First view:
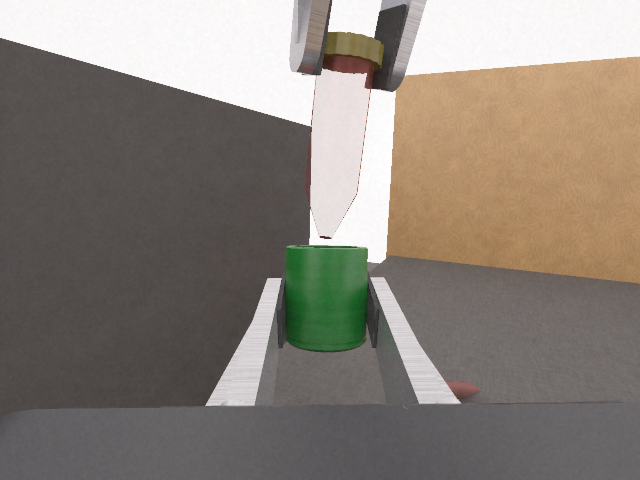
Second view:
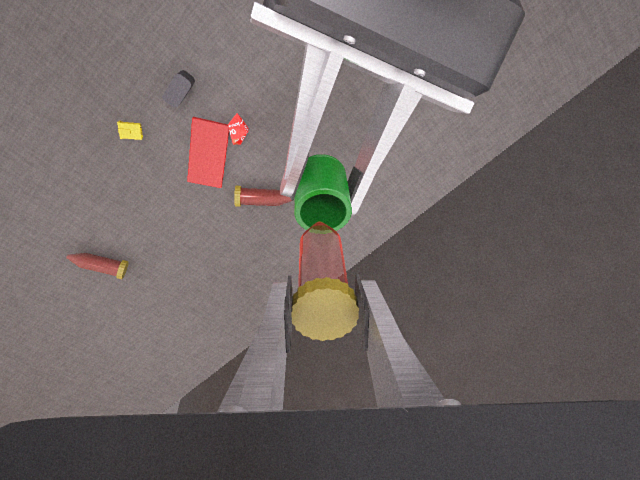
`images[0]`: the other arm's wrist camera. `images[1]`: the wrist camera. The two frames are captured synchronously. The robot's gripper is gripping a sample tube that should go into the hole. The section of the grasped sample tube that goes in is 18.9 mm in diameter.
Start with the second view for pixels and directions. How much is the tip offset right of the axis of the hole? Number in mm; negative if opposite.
-2.3

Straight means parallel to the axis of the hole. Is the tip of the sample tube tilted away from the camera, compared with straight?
Yes

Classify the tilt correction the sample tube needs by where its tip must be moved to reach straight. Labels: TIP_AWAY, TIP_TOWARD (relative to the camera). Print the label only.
TIP_TOWARD

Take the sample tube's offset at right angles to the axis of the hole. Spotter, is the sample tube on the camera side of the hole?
No

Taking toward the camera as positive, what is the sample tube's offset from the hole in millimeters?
-5.5 mm

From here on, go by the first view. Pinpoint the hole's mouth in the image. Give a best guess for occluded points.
(326, 246)

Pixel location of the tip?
(325, 237)

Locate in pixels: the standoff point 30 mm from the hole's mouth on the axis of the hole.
(328, 159)

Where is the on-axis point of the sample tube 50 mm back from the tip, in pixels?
(342, 92)

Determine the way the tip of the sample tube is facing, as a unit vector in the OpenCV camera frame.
[-0.11, 0.97, 0.21]

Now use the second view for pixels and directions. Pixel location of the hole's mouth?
(323, 212)

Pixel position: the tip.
(319, 225)

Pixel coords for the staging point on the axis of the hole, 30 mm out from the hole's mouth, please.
(326, 256)

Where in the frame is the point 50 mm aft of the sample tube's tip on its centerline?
(323, 289)

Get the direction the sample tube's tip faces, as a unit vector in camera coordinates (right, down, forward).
[-0.03, -0.51, 0.86]

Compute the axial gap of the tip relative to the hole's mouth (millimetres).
3.0 mm

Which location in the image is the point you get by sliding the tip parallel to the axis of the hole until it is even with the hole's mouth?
(319, 221)

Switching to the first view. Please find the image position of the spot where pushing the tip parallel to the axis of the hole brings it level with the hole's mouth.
(325, 245)

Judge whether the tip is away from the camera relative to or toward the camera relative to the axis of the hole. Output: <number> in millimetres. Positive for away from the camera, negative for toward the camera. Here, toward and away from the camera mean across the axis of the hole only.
6.0
